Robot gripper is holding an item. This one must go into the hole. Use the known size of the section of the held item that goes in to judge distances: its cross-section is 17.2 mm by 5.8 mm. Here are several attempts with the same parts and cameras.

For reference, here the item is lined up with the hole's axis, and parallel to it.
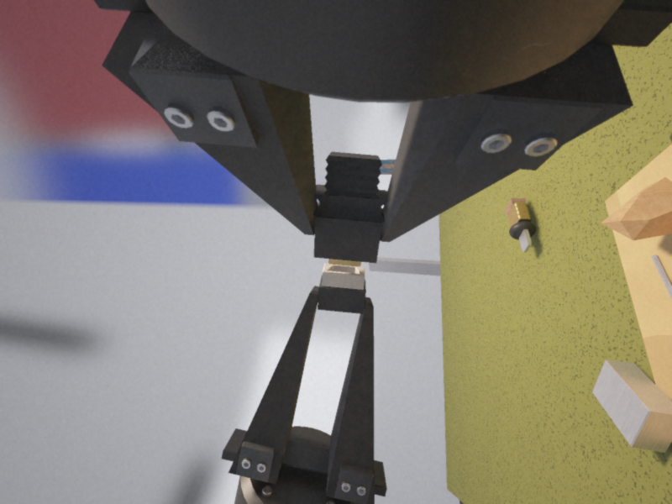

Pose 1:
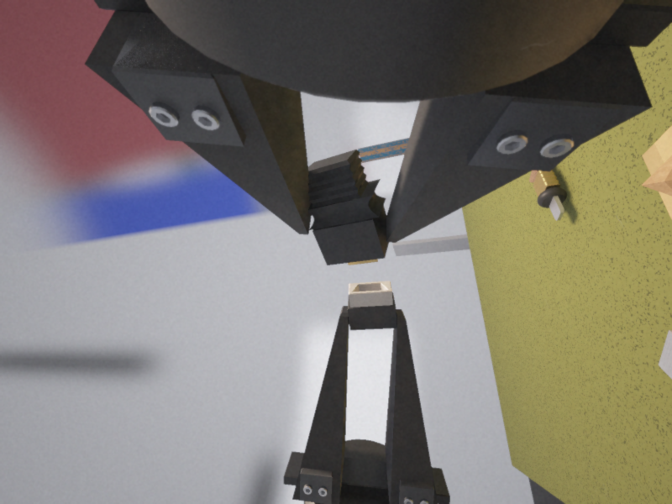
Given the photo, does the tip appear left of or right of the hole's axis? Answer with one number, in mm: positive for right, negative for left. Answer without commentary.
-2
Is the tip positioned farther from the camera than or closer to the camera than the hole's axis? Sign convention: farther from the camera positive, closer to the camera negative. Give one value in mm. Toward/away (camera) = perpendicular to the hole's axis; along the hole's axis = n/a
7
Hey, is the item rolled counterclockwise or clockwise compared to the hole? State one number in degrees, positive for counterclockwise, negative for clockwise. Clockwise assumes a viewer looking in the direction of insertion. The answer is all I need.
-14
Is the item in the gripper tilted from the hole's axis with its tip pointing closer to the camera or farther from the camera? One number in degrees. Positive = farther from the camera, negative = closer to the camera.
3
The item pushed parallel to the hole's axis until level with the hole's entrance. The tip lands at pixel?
(366, 279)

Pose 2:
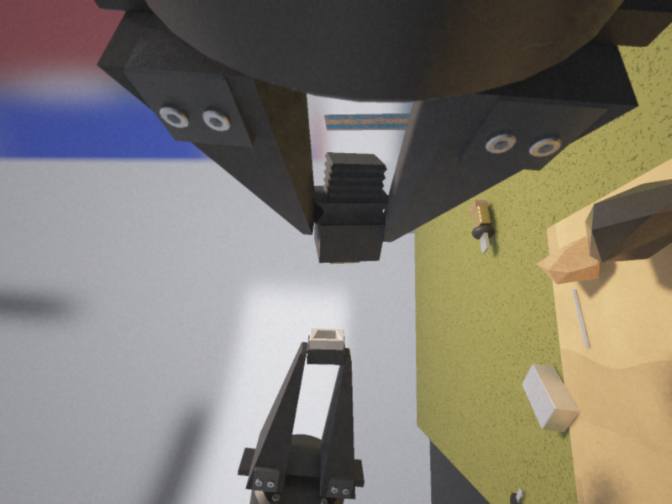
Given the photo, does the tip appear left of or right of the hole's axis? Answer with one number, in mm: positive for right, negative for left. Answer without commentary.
6
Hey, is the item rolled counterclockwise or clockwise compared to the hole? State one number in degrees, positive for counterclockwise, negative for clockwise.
9
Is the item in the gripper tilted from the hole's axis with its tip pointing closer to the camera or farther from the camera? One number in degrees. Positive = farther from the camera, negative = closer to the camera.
0
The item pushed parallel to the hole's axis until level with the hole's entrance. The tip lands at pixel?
(335, 335)
